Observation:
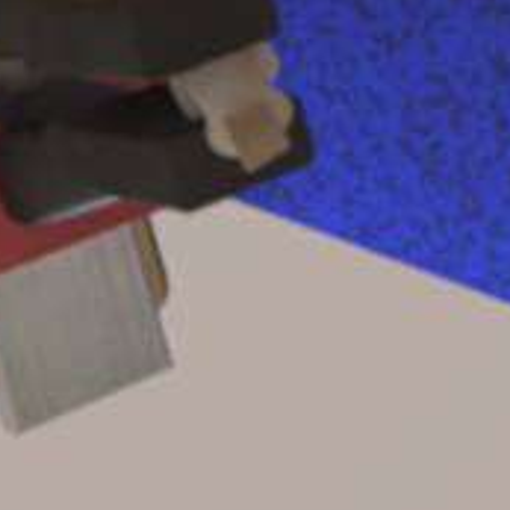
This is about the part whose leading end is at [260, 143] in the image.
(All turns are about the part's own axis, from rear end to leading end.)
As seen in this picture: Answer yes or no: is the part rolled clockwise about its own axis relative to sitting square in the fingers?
No

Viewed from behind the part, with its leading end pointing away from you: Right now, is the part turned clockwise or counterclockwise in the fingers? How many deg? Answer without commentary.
Clockwise, 14 deg

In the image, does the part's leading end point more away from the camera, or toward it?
Toward

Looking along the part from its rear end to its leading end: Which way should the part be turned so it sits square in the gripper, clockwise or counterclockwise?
Counterclockwise
